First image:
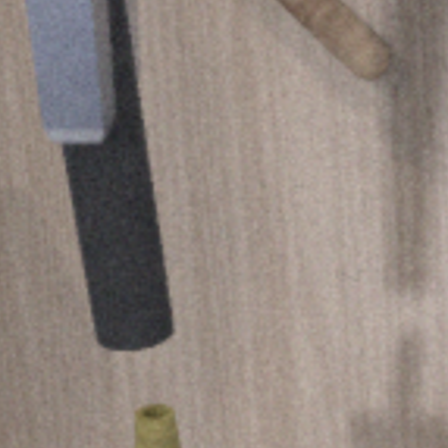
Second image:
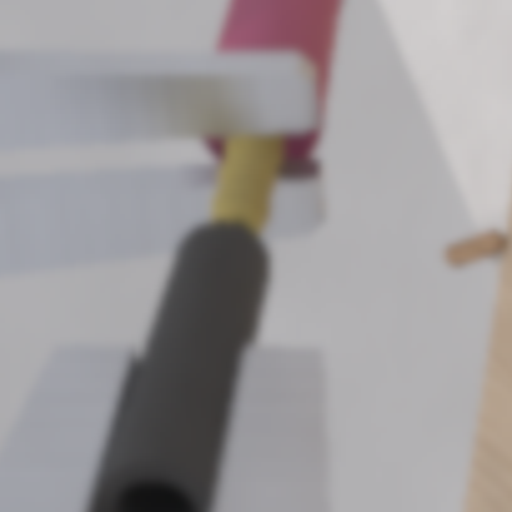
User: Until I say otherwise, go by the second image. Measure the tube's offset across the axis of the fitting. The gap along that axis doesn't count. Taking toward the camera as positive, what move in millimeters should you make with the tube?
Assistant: -1.4 mm
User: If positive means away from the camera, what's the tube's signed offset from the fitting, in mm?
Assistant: -1.4 mm
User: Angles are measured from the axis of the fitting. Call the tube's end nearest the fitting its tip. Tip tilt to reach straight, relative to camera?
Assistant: 4° toward the camera.
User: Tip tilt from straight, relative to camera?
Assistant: 4° away from the camera.
